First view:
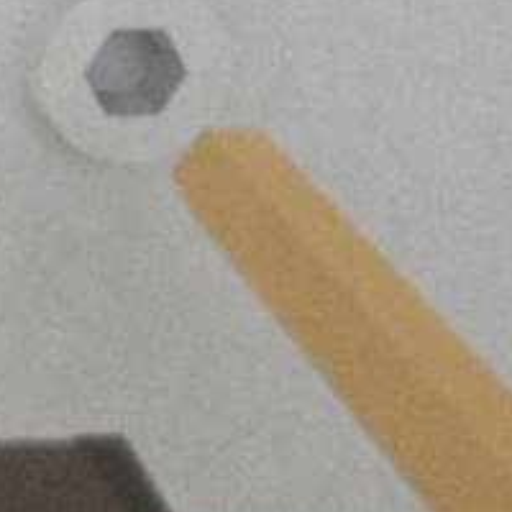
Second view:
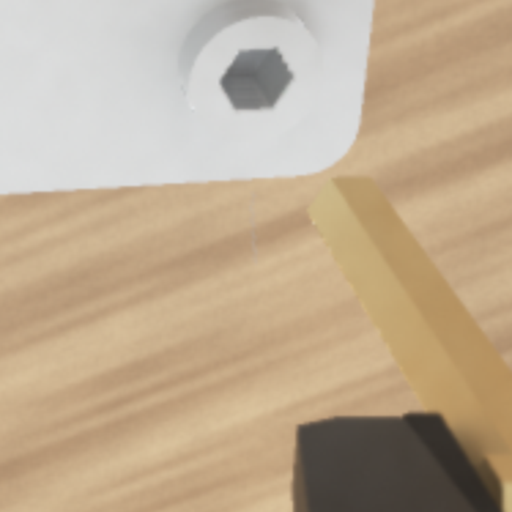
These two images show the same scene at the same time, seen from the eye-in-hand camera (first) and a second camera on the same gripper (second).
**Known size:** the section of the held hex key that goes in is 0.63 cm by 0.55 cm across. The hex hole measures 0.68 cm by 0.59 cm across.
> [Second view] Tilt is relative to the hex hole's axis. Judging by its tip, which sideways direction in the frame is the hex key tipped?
Right
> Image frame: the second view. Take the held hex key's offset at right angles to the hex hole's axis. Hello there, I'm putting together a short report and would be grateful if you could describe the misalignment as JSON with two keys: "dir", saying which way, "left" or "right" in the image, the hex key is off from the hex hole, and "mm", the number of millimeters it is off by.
{"dir": "right", "mm": 0.9}
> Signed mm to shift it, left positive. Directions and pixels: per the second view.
0.9 mm
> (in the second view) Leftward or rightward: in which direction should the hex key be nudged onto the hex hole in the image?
Leftward
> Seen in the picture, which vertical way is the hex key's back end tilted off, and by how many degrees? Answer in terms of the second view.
Up, 7°
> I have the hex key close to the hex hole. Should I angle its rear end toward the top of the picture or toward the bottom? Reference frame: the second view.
Bottom
